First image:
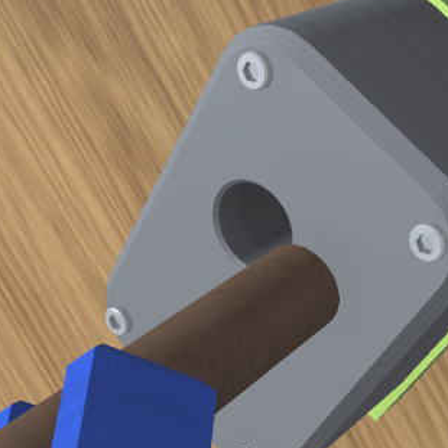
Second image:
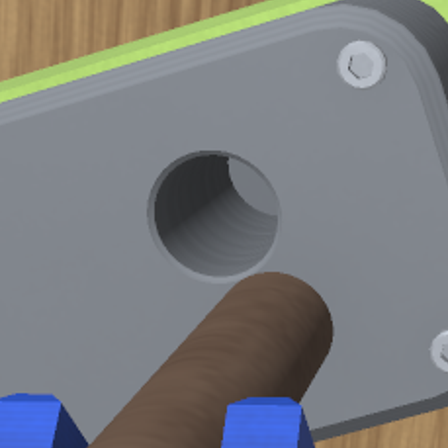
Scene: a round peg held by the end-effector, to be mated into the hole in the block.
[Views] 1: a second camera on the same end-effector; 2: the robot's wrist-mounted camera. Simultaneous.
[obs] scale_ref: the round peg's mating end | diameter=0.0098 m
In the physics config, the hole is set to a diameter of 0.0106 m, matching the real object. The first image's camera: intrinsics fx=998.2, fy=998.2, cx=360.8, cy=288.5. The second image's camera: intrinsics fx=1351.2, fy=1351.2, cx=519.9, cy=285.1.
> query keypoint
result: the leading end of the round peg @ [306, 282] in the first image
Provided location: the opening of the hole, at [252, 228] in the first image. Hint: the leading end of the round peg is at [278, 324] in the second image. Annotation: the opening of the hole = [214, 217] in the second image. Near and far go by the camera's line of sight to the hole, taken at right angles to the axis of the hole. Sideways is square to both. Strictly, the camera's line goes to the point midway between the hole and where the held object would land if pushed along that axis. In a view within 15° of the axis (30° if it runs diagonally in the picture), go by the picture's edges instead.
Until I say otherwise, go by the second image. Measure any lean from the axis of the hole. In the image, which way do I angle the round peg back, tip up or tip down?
Tip down

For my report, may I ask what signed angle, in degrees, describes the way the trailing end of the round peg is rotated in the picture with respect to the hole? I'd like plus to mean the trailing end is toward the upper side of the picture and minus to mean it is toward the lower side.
-2.5°

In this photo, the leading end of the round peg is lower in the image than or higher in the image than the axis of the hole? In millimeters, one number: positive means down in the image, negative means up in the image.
8.4

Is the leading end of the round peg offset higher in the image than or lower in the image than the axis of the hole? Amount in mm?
8.4 mm lower

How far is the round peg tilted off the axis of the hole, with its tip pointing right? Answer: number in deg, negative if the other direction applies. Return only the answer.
1.6

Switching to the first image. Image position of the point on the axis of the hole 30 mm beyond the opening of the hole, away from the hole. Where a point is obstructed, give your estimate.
[44, 338]

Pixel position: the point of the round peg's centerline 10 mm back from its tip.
[248, 324]

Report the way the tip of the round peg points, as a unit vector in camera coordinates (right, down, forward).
[0.53, -0.42, 0.73]

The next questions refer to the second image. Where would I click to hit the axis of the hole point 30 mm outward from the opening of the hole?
[93, 315]

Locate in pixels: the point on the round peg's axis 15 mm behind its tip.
[229, 390]

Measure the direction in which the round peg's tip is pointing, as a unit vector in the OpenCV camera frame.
[0.07, -0.30, 0.95]

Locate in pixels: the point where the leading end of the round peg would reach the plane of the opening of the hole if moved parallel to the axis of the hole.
[286, 313]

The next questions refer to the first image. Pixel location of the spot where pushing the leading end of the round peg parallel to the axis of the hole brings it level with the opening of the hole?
[323, 271]
